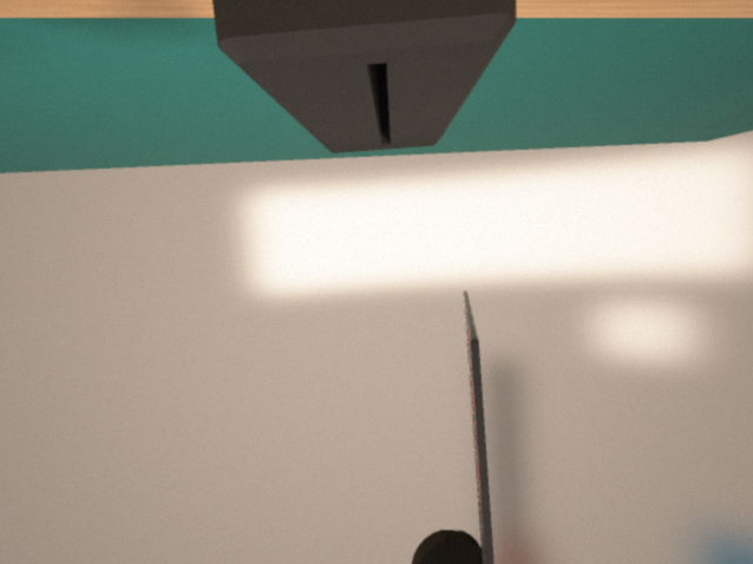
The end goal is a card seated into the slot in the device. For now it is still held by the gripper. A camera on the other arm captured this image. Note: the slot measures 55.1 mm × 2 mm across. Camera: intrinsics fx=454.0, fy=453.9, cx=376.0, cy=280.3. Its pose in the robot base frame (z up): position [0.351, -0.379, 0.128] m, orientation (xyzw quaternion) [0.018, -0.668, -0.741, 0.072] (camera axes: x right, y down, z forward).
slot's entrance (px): (383, 119)
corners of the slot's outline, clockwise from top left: (366, 65), (386, 63), (390, 143), (381, 144)
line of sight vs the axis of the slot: 79°
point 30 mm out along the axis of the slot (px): (395, 305)
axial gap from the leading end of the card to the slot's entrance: 30.9 mm
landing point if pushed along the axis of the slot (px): (460, 112)
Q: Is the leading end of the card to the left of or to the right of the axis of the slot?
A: right
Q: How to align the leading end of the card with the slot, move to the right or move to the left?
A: left
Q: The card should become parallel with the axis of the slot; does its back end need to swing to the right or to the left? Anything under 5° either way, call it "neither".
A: neither
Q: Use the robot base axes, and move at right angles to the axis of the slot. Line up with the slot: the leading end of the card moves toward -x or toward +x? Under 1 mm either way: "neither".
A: +x
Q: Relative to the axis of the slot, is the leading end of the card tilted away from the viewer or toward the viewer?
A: away
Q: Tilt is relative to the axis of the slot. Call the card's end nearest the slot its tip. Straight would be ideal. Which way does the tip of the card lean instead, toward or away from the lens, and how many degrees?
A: Away from the lens, 5°
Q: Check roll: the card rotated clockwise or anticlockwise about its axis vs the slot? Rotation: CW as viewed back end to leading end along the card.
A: anticlockwise
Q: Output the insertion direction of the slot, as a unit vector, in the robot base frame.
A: [0.01, -0.04, -1.00]
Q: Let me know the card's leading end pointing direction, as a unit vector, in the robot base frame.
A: [0.01, 0.05, -1.00]
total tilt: 5°
